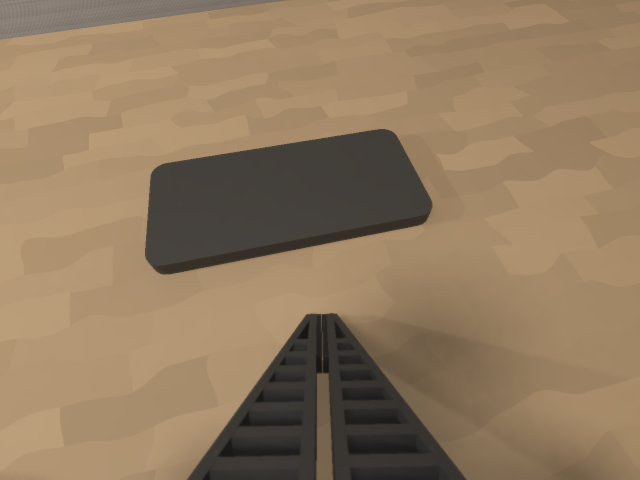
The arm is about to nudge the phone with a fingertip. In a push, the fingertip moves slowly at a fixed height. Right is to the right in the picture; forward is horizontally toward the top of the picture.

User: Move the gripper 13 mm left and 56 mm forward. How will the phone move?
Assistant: It slides along with almost no turn.

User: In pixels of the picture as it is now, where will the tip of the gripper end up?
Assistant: (295, 211)

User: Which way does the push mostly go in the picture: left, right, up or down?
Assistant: up

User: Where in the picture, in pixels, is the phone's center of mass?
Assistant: (287, 192)

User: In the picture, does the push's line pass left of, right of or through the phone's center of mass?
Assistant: Through it
